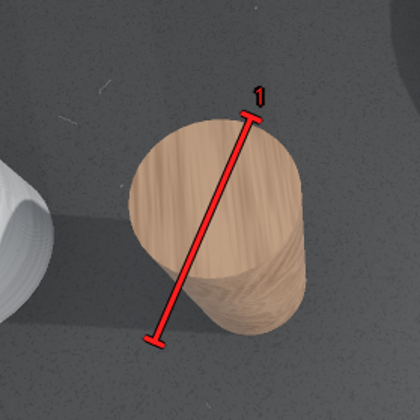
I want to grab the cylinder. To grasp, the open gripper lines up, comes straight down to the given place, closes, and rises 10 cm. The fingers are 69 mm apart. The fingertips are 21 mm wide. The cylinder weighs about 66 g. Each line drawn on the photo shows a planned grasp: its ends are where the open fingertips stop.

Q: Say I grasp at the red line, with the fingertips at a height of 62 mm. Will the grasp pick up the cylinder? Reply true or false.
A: true
